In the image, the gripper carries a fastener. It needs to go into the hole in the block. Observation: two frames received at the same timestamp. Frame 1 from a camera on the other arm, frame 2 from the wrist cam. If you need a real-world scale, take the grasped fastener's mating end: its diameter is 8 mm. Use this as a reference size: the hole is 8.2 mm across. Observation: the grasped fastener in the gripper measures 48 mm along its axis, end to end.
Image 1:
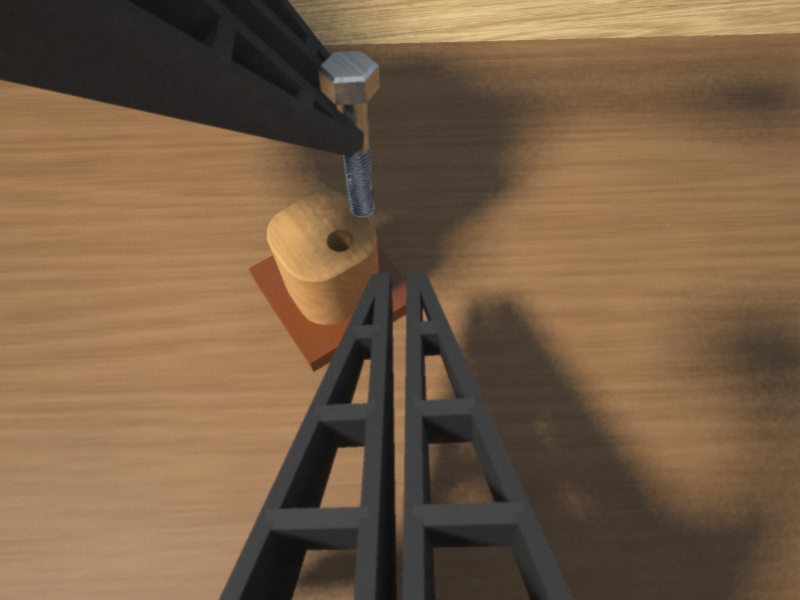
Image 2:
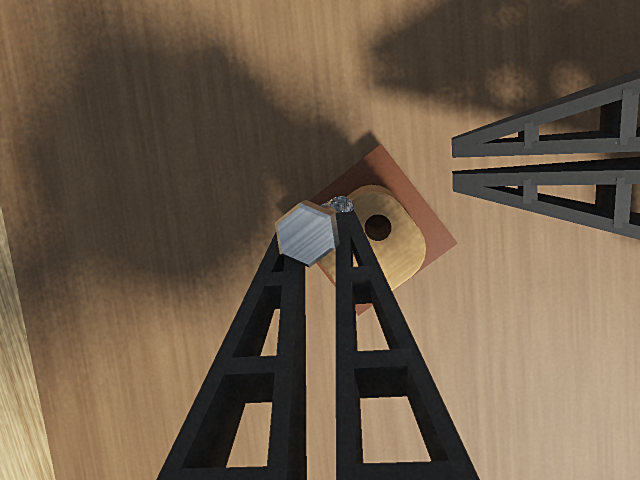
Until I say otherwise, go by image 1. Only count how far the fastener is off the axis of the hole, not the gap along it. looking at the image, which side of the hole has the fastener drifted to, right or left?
right
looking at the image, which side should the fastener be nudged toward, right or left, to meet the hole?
left
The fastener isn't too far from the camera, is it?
Yes, it is.
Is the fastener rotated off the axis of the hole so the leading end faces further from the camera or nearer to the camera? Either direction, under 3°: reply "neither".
nearer
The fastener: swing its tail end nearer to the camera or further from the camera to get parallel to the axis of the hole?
nearer
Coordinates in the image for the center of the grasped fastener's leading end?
[362, 209]
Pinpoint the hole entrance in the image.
[339, 240]
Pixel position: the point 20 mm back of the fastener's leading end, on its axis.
[357, 158]
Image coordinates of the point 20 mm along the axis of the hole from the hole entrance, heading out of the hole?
[332, 198]
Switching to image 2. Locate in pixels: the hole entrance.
[377, 227]
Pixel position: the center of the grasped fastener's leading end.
[341, 208]
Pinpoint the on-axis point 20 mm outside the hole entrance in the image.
[378, 238]
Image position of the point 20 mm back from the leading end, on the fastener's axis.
[328, 218]
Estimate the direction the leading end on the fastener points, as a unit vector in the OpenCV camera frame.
[0.21, -0.18, 0.96]
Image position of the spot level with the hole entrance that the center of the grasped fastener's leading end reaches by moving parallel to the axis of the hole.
[341, 208]
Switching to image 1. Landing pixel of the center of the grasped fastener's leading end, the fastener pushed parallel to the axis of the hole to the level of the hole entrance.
[362, 212]
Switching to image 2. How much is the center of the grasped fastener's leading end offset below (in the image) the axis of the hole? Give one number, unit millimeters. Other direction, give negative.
-5.9
